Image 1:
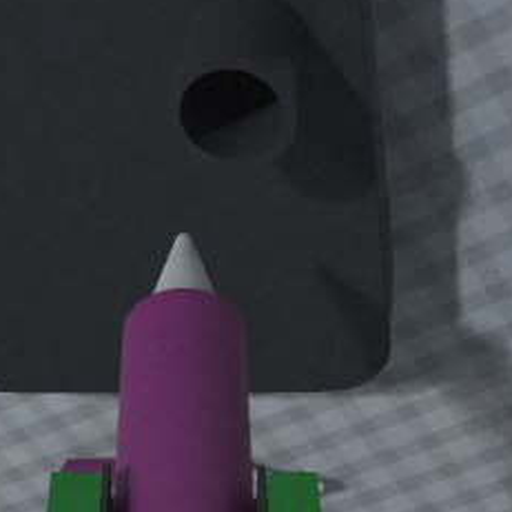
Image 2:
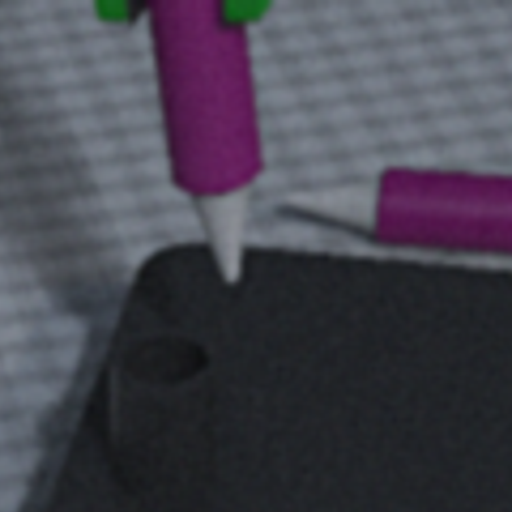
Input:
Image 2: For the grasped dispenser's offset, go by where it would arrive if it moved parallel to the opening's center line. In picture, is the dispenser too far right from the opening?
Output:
Yes
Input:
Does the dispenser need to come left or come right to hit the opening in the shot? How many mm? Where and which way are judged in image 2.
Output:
Left, 9.9 mm
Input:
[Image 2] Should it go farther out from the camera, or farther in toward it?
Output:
Farther in toward the camera, 12.8 mm.
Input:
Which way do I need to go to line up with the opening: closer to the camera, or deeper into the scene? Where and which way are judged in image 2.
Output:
Closer to the camera.
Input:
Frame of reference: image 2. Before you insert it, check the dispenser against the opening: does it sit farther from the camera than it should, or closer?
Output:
Farther
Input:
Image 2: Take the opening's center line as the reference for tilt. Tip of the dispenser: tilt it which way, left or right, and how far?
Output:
8° to the left
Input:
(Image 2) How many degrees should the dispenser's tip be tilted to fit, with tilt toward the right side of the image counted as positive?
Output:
-8°
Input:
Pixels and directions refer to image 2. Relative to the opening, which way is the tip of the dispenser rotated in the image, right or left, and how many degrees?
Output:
Right, 8 degrees
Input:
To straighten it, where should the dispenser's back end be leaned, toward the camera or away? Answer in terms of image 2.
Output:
It should be leaned toward the camera.
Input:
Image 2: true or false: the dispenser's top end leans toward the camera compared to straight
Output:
false
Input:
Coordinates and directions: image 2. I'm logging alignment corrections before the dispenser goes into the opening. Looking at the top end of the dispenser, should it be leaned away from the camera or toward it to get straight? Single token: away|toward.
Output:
toward
